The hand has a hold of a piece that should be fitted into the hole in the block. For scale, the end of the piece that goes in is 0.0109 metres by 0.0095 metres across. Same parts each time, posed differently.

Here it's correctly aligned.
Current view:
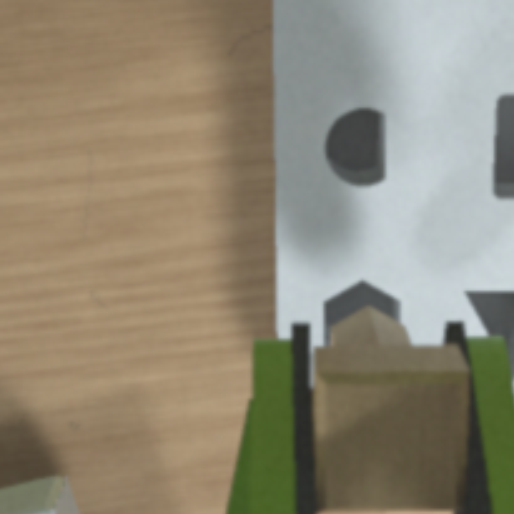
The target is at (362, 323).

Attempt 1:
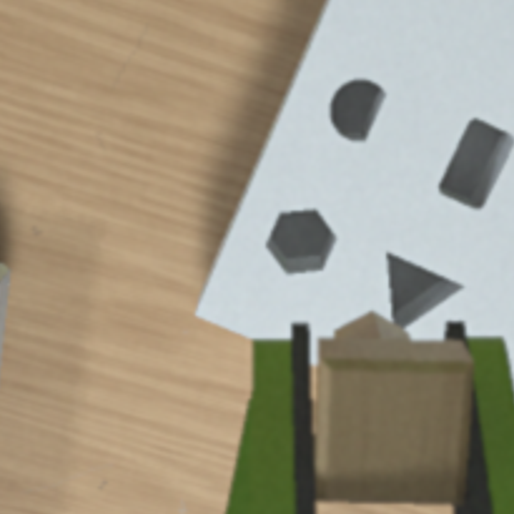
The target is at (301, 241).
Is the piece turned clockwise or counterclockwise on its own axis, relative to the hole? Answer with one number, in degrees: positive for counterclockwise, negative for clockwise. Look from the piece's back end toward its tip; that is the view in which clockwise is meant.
22
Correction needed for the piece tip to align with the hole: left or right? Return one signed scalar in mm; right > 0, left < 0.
-7.6
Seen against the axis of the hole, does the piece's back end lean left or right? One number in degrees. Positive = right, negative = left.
0
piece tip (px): (370, 352)
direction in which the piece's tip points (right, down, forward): [-0.05, -0.28, 0.96]

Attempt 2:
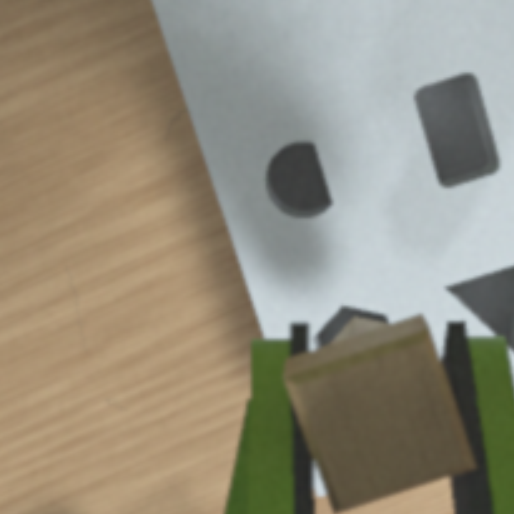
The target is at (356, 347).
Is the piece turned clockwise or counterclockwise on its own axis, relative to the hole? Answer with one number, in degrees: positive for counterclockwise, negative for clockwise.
2
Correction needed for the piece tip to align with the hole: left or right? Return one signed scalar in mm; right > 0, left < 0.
-1.1
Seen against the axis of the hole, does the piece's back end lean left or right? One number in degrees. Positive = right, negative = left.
0
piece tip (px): (367, 357)
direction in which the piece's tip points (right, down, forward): [-0.02, -0.23, 0.97]

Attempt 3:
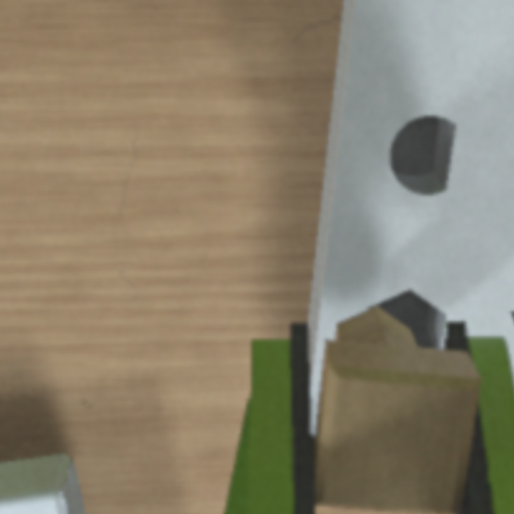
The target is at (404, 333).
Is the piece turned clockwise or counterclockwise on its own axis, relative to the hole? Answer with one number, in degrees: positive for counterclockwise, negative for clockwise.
0
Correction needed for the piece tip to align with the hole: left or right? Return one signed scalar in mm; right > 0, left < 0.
4.6
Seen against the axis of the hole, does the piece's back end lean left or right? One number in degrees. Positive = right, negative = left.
-1
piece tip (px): (371, 347)
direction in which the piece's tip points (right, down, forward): [-0.05, -0.34, 0.94]

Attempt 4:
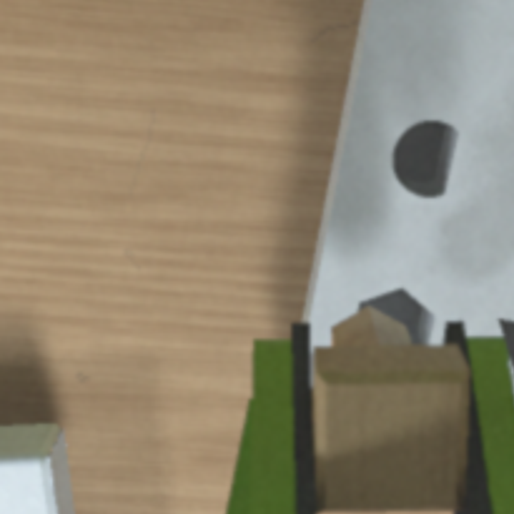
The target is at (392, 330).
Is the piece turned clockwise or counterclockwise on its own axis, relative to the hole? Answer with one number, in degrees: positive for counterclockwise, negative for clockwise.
11
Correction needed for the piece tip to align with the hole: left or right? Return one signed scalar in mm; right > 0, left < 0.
3.7
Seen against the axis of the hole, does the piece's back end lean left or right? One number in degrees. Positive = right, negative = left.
1
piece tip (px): (367, 347)
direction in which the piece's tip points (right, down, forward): [-0.05, -0.34, 0.94]

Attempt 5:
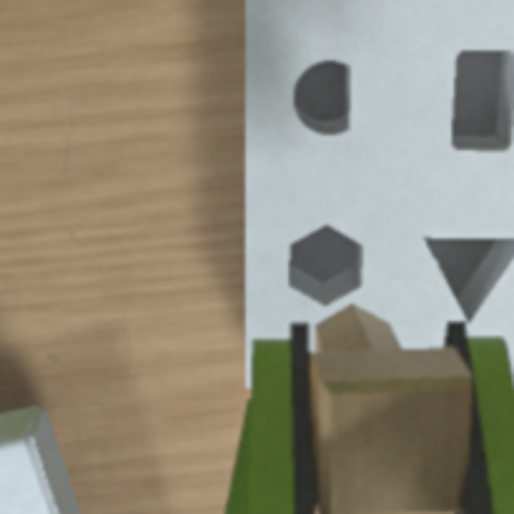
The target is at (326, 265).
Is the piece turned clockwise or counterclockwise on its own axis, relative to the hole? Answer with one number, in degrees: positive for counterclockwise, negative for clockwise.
1
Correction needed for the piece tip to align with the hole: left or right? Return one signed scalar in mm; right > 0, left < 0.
-1.7
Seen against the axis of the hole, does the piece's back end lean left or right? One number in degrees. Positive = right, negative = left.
4
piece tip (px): (351, 344)
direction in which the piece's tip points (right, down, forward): [-0.13, -0.37, 0.92]
